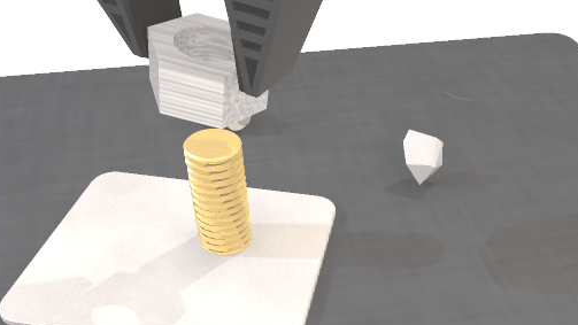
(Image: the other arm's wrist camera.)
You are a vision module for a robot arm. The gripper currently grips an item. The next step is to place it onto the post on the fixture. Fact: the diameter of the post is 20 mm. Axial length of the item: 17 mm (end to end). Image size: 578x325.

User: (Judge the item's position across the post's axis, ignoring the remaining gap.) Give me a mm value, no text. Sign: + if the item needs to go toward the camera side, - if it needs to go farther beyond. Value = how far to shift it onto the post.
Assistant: -3.9

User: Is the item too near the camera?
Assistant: Yes

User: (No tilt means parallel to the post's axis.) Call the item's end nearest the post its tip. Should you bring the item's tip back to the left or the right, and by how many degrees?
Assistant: The right, 9°

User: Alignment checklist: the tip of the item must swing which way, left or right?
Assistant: right

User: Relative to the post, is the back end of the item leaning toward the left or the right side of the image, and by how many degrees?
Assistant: Toward the right side, 9 degrees

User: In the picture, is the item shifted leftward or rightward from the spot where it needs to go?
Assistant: It's shifted rightward.

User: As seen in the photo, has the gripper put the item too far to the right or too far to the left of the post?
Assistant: It has put it too far to the right.

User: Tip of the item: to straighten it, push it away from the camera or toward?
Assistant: Toward
